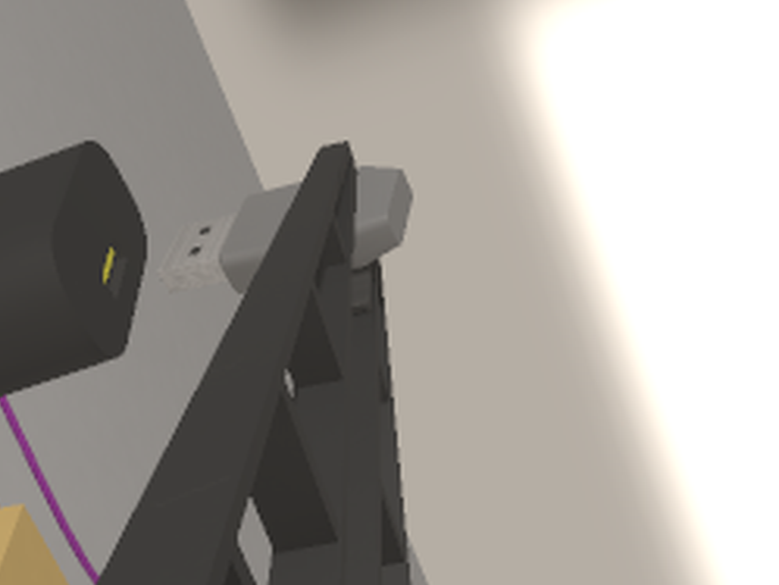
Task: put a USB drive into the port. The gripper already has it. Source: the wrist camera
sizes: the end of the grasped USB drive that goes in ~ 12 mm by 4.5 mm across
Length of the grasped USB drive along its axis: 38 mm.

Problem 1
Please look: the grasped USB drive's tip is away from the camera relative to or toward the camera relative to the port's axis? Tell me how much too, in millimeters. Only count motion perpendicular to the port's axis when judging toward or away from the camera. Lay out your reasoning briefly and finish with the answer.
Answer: Leading end at (175, 259), port at (114, 267)
Gap along the axis ≈ 13.9 mm
Pushed straight in, it lands at (95, 287)
Its miss has a component of 25.3 px toward the camera
Scale that way ≈ 2.3 px/mm
Offset = 25.3 / 2.3 = 11.0 mm
So: 11.0 mm toward

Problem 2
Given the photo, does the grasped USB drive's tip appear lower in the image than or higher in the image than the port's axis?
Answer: Lower

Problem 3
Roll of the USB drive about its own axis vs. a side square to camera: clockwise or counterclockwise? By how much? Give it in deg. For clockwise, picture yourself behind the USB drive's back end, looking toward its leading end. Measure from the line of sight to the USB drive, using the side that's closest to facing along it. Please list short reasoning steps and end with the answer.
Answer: Across its leading end, its midline runs from (168, 248) to (181, 270)
Square to the camera, that would run from (172, 245) to (178, 273)
So it's rolled about 31° counterclockwise
So: 31° counterclockwise

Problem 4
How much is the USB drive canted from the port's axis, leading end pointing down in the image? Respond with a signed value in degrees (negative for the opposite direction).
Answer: -5

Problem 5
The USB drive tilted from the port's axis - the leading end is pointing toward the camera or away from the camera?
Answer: Away

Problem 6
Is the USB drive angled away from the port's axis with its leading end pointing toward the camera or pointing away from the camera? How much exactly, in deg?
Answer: 13° away

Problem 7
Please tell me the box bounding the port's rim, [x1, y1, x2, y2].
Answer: [102, 235, 126, 300]

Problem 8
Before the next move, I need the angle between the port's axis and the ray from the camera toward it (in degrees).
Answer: 69

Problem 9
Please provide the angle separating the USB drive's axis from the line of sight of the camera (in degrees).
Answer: 59

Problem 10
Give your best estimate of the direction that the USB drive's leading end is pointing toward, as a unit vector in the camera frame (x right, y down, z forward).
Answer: [-0.92, 0.23, 0.33]

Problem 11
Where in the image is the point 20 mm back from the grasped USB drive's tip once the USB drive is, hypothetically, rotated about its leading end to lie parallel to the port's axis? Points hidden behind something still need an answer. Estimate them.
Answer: (293, 218)
